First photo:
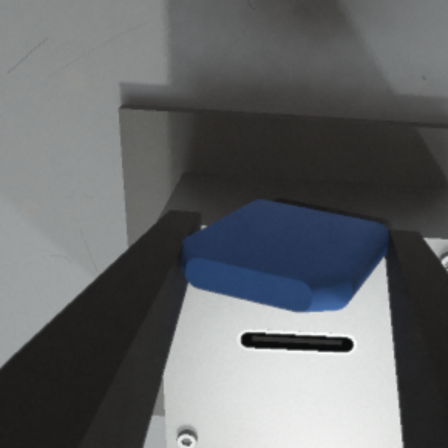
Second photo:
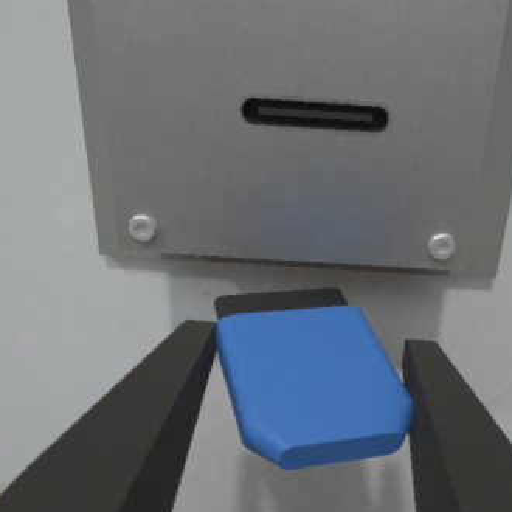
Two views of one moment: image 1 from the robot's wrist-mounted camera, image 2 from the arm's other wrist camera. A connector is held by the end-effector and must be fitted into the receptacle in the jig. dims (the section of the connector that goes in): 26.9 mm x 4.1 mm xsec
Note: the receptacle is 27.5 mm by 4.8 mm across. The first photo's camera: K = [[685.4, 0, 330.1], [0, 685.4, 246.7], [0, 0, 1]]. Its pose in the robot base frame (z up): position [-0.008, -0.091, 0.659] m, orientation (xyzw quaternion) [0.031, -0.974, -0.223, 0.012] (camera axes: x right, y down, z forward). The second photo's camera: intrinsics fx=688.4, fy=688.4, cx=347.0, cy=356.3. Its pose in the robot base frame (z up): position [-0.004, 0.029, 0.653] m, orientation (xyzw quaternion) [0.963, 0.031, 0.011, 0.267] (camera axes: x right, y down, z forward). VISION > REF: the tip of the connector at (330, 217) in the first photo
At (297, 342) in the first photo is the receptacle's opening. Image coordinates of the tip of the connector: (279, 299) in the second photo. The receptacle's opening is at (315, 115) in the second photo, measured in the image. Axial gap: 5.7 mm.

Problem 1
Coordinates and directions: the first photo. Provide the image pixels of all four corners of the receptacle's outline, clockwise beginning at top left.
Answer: (241, 331), (354, 336), (352, 353), (240, 347)
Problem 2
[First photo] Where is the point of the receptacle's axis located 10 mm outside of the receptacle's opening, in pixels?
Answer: (295, 367)
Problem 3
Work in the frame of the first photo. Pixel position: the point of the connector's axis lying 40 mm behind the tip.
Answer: (256, 277)
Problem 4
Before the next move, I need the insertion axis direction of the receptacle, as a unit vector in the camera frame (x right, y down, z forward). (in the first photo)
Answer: [-0.01, -0.44, 0.90]
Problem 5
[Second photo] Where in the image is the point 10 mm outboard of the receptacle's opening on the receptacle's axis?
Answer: (313, 127)
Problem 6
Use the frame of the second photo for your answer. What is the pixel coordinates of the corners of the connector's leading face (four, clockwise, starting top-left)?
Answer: (214, 295), (341, 286), (338, 302), (214, 312)
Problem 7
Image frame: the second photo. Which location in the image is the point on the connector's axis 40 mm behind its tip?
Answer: (336, 434)
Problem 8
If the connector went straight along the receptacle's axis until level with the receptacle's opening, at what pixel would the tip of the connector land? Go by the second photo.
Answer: (281, 287)
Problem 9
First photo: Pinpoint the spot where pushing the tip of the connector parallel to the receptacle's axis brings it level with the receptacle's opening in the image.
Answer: (330, 206)
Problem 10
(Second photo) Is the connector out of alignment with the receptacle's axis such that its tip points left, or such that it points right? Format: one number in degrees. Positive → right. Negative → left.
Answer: -19
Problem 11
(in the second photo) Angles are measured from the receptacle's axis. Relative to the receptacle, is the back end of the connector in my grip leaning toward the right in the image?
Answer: Yes
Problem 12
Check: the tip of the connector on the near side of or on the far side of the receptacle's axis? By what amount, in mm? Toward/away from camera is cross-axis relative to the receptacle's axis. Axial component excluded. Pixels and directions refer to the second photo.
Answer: Far side, 36.1 mm
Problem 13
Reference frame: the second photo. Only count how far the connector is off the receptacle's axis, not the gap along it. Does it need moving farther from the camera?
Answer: No.
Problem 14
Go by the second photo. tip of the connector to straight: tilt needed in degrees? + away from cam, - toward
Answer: +5°
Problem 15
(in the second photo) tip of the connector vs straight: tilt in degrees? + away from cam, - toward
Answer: -5°
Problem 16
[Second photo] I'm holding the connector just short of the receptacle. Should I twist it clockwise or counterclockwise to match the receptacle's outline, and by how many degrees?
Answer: Counterclockwise, 2 degrees.
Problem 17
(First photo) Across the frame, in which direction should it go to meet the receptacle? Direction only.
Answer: left
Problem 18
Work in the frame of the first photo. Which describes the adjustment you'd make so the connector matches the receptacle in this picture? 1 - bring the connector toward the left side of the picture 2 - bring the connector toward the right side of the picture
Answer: 1
